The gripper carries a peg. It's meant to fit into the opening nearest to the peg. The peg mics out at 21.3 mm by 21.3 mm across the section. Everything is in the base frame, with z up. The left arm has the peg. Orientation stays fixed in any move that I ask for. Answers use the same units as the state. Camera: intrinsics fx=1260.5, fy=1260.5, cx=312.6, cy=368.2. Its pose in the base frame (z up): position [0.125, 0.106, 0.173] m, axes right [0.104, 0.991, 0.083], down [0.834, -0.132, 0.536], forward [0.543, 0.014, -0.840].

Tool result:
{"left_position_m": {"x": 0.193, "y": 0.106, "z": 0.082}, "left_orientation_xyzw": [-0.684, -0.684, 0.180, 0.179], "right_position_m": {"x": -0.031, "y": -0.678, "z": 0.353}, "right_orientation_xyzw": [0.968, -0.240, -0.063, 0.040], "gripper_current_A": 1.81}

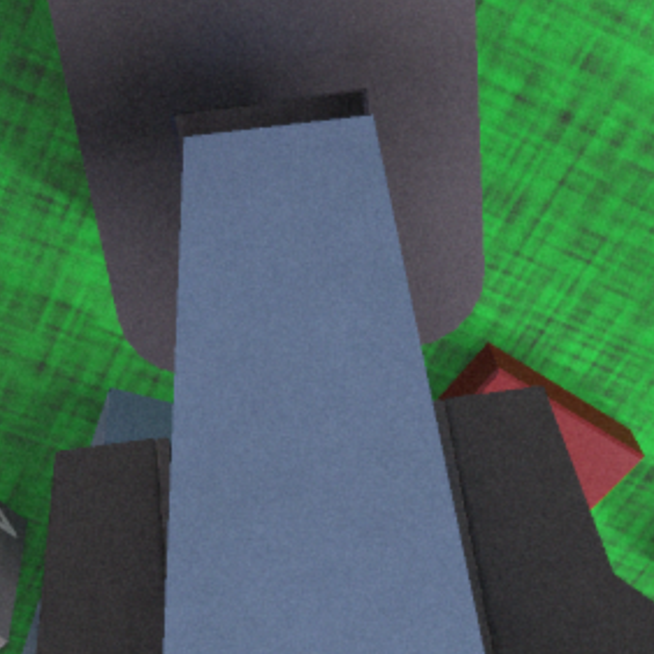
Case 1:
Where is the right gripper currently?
{"x": -0.031, "y": -0.678, "z": 0.353}

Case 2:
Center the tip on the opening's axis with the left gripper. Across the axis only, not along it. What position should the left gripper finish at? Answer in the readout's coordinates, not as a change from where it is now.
{"x": 0.196, "y": 0.105, "z": 0.082}
